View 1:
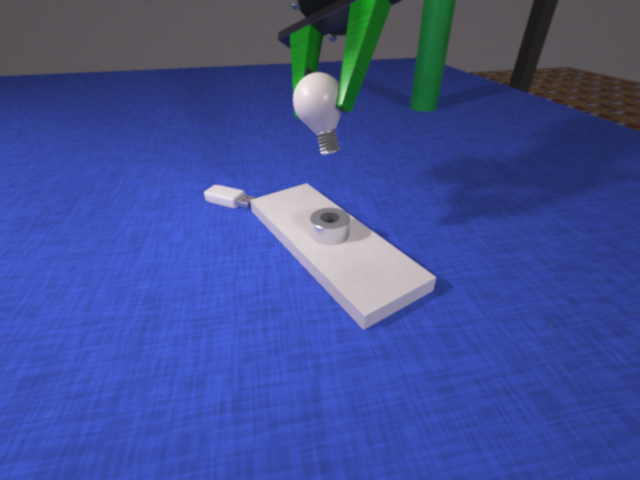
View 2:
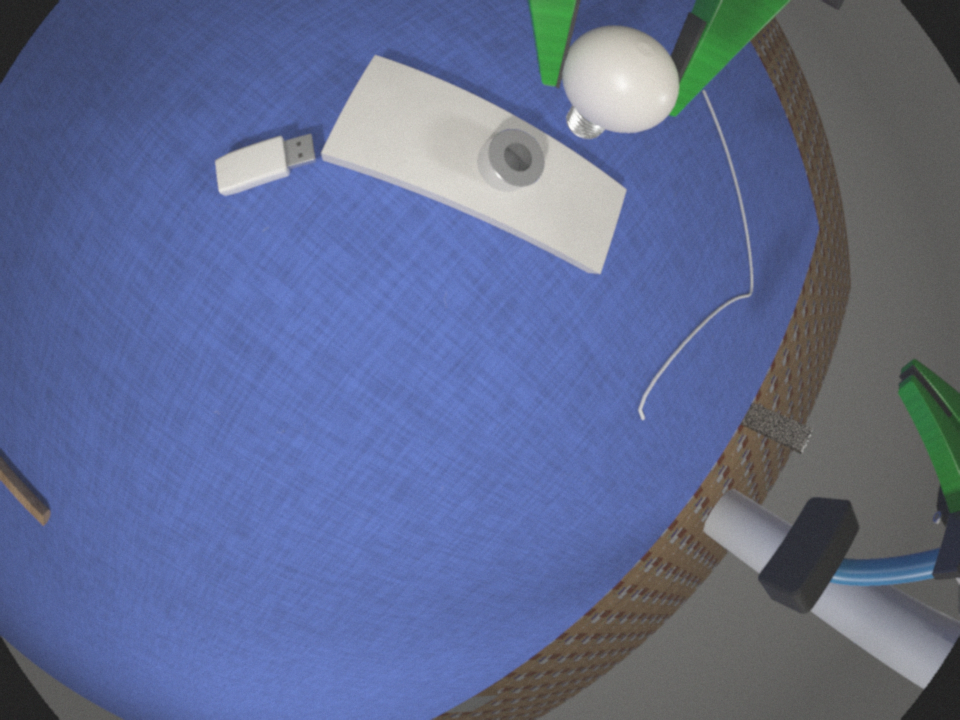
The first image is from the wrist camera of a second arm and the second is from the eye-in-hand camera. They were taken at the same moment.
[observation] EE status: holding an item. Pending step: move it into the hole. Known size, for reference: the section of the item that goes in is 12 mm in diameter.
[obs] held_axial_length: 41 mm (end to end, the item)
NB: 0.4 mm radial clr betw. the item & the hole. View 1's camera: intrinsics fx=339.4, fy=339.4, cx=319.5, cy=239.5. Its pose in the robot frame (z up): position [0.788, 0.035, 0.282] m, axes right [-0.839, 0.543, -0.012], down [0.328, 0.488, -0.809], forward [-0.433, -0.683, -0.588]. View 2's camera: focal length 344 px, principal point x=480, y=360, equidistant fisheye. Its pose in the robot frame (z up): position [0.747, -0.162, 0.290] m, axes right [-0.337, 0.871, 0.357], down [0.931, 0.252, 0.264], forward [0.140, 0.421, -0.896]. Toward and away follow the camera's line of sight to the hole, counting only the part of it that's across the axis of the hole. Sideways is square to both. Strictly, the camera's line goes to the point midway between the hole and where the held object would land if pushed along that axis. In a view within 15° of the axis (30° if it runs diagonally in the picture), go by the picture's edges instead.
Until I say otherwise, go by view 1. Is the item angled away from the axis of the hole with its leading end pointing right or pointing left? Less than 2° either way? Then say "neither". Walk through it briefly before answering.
Leading end at x=330, y=151
30 mm back along its center line: x=317, y=96
If it were straight, that would be at x=331, y=96
The difference has a component of 13.7 px left
At about 1.9 px/mm, that's 13.7 / 1.9 = 7.2 mm
Its back end leans asin(7.2 / 30) = 14° that way, so its leading end points right
Final answer: right
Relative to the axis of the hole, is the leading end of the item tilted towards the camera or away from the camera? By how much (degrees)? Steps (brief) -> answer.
If it were straight, the item would be seen about 69° from end-on
It's seen about 82° from end-on
Its back end leans 82 - 69 = 13° away from the camera, so its leading end points towards the camera
Final answer: towards, 13°
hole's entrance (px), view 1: x=329, y=217
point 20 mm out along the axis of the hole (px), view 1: x=330, y=189
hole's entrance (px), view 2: x=518, y=157
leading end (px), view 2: x=584, y=122
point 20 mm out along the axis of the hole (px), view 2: x=543, y=143
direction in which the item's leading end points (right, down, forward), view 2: [-0.03, -0.24, 0.97]
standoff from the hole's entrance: 43.9 mm
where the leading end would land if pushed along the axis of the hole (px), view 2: x=518, y=156
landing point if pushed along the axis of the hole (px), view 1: x=330, y=217
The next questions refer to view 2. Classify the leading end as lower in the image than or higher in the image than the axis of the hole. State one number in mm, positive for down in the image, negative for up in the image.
-0.3
